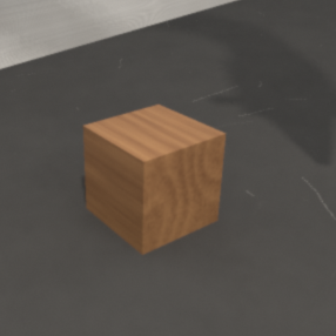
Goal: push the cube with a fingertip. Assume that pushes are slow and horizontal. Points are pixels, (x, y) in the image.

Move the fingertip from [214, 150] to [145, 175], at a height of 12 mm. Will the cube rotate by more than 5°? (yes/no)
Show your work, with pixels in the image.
In the image, it goes mostly left.
The center of mass is at [151, 173]. Projected to the push's height, it's at [150, 195].
The push's line passes above the center of mass.
Pushing left, above the center of mass, turns it counterclockwise.
Answer: yes
